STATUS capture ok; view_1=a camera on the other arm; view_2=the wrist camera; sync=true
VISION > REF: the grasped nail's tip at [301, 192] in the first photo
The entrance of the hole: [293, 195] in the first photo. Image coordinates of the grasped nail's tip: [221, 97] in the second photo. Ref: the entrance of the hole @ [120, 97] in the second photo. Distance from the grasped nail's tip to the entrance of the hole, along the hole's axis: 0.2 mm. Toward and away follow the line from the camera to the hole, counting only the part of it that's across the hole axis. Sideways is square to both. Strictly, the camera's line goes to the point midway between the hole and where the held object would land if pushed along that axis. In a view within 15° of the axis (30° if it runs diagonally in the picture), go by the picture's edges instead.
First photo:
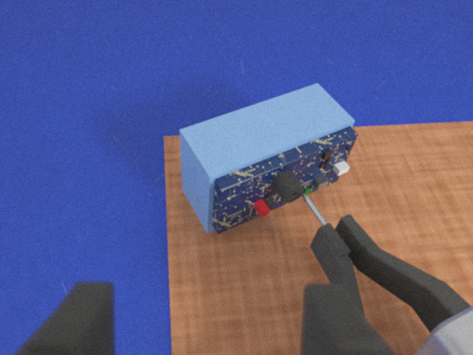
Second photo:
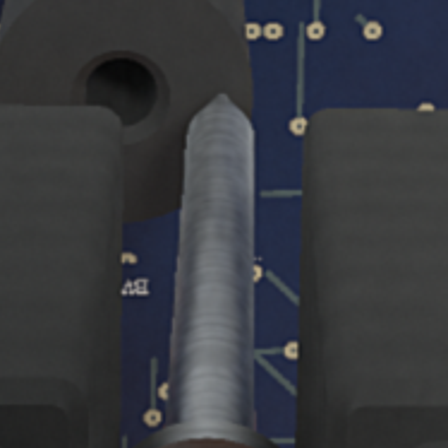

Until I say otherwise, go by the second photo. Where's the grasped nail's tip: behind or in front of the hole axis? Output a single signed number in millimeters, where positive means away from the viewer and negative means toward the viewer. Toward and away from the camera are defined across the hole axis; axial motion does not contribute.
0

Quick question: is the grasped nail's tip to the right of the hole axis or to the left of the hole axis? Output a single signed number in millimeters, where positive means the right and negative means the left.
5

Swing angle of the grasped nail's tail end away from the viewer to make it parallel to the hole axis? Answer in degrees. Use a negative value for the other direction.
2

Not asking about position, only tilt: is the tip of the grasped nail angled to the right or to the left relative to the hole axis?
Right

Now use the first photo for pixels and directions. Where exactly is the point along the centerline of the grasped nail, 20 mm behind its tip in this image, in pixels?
[321, 219]

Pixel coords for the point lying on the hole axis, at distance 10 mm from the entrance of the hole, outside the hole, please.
[303, 208]

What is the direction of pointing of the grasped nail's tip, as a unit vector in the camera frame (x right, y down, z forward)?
[-0.43, -0.71, 0.56]

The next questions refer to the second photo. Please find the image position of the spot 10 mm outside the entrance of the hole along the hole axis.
[115, 187]

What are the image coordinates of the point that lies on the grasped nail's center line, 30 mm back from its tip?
[209, 423]

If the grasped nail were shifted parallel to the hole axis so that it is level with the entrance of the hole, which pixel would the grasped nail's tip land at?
[221, 96]

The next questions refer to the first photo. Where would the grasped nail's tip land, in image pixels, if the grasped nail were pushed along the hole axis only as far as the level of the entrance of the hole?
[301, 192]

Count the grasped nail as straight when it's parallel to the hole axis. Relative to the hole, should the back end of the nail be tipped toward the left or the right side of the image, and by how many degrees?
Toward the right side, 2 degrees

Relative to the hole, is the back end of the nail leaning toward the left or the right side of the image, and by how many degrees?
Toward the left side, 2 degrees
